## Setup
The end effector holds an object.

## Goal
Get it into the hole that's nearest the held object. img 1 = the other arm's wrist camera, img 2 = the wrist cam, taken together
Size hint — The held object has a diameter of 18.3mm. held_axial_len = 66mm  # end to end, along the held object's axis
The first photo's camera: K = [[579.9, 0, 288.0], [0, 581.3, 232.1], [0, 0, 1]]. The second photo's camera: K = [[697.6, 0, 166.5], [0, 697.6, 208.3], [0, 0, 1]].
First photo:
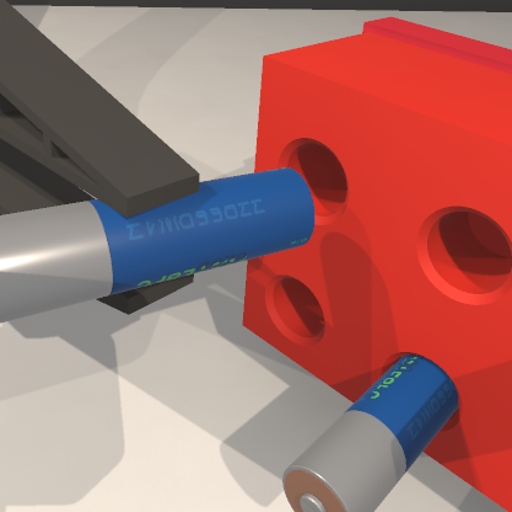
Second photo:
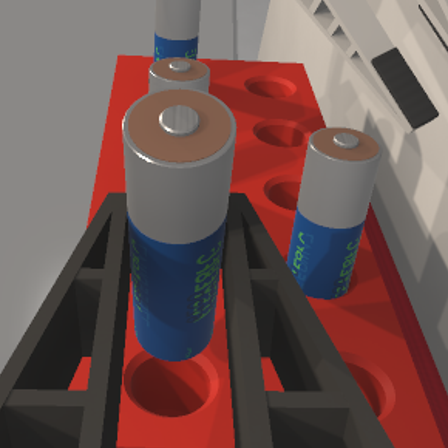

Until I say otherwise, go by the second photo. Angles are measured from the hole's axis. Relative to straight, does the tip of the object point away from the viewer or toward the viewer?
away

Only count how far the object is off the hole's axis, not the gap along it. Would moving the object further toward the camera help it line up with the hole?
Yes

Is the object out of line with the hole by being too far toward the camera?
No

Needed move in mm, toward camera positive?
5 mm
